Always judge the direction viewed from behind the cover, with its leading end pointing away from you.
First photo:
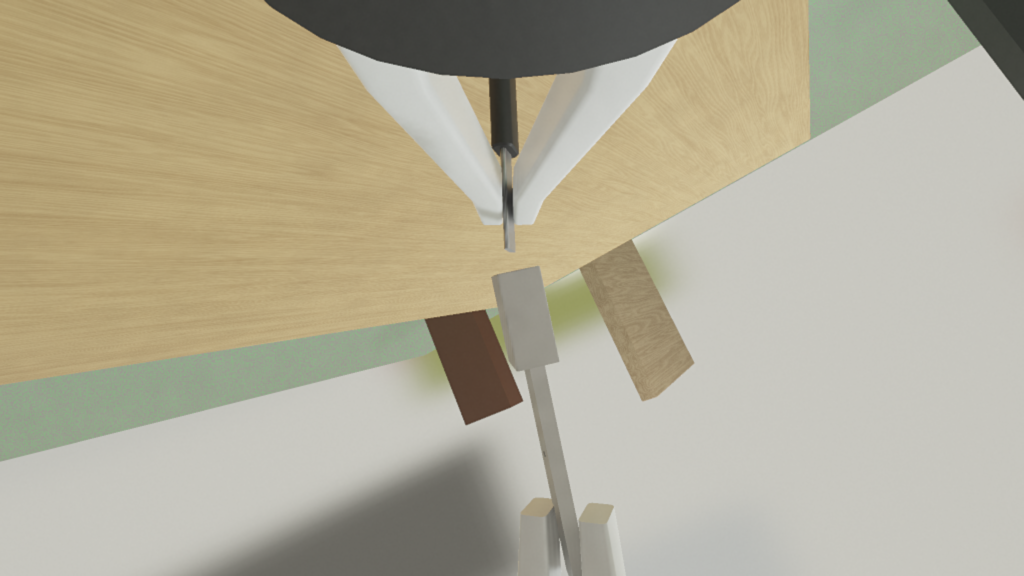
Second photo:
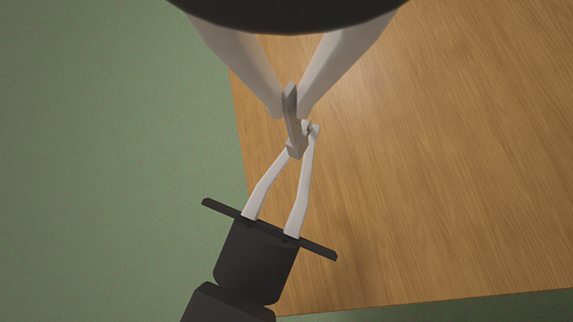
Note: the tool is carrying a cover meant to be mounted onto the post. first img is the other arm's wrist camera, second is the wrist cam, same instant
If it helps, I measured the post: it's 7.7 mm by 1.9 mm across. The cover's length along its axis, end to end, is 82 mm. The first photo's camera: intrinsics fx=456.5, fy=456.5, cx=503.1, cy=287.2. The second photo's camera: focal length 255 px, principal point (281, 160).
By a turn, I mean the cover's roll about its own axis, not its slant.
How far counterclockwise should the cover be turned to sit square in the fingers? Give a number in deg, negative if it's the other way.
29
